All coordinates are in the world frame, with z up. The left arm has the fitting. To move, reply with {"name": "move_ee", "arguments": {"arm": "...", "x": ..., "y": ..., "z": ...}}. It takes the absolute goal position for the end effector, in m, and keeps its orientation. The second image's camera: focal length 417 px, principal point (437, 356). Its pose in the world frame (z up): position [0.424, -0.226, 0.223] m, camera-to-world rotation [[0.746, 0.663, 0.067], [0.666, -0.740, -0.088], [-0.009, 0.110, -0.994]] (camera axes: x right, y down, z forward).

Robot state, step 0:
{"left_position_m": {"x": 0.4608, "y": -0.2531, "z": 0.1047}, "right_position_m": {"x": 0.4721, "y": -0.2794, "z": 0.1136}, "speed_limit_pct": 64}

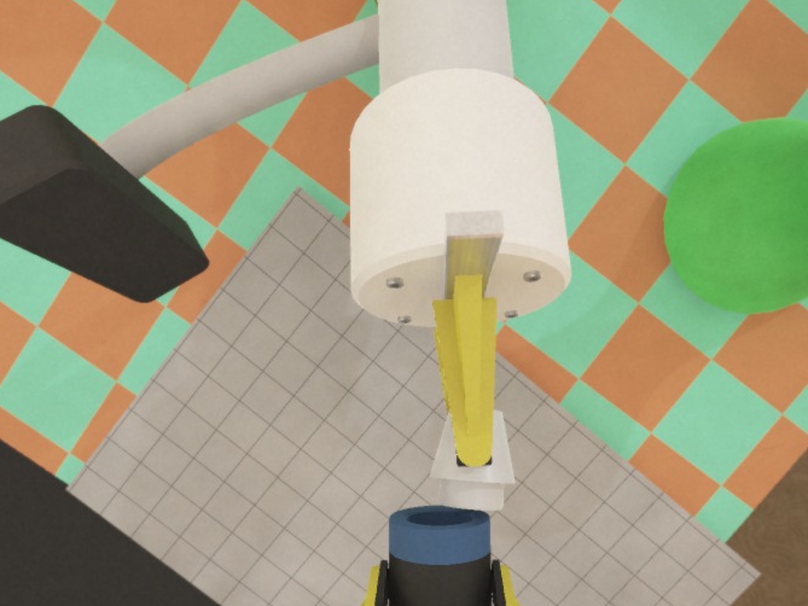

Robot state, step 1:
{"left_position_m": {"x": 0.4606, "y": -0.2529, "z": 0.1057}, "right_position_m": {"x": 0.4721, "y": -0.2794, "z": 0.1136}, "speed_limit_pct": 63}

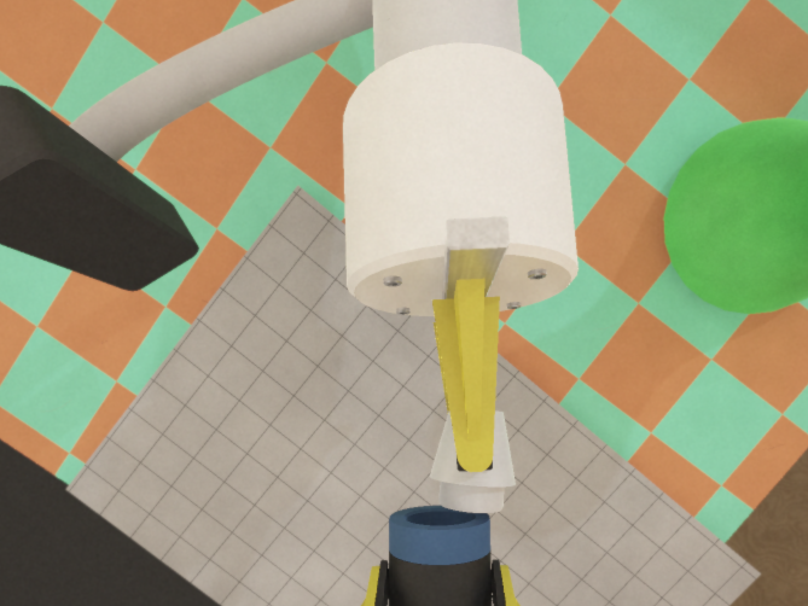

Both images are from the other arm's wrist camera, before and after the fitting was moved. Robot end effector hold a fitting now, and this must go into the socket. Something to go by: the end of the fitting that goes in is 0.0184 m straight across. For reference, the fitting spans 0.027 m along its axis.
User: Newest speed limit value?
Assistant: 63%
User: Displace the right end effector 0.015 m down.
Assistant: {"name": "move_ee", "arguments": {"arm": "right", "x": 0.4721, "y": -0.2794, "z": 0.0986}}
